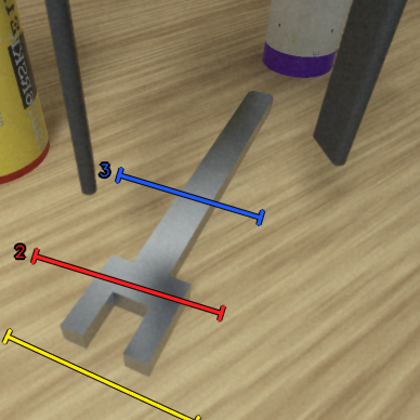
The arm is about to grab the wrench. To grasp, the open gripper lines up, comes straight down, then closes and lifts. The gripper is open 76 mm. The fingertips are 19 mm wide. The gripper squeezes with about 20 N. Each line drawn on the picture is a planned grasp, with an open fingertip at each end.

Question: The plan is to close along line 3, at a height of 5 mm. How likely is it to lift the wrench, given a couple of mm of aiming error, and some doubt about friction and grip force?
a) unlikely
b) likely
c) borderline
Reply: b
